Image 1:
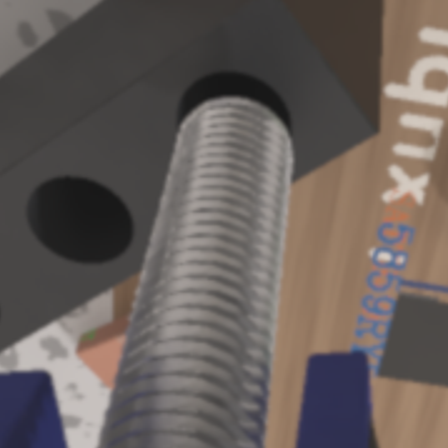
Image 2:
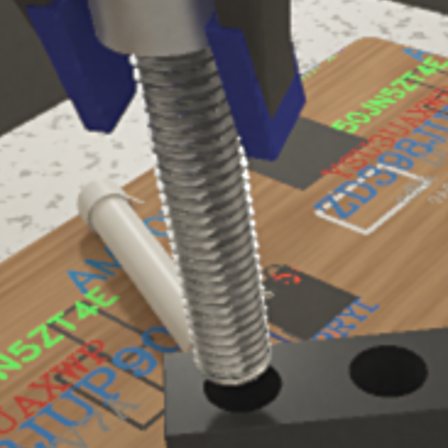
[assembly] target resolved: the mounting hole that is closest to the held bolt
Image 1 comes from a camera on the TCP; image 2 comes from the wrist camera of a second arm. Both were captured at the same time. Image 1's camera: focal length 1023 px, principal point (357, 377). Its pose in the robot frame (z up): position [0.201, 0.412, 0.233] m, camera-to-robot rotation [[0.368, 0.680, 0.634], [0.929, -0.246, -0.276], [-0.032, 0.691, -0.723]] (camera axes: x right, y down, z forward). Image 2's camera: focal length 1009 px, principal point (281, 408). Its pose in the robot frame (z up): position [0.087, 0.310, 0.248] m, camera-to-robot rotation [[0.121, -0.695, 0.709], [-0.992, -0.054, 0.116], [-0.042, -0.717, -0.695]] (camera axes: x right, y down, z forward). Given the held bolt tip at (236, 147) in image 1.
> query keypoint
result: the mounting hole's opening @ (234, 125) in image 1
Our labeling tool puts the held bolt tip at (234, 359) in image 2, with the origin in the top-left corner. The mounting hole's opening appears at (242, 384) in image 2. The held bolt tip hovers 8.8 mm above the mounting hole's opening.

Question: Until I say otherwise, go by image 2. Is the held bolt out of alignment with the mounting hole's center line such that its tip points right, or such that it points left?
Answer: right
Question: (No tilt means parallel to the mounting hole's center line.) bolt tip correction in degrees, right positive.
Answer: -3
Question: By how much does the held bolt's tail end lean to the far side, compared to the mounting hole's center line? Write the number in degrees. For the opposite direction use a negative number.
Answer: -1
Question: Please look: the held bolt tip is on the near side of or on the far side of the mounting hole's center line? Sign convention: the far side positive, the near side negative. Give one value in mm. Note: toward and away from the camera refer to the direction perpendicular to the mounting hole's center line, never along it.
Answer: 0.2
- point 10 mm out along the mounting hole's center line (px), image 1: (227, 154)
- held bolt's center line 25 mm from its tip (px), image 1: (222, 226)
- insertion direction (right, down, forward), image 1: [0.03, -0.69, 0.72]
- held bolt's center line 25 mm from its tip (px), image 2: (220, 283)
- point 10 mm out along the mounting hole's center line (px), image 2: (239, 356)
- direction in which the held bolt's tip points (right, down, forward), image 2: [0.09, 0.70, 0.71]
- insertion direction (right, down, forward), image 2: [0.04, 0.72, 0.70]
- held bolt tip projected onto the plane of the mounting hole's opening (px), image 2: (236, 384)
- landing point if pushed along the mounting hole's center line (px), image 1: (241, 121)
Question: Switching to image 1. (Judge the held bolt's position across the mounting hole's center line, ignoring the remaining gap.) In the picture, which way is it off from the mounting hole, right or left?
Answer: right
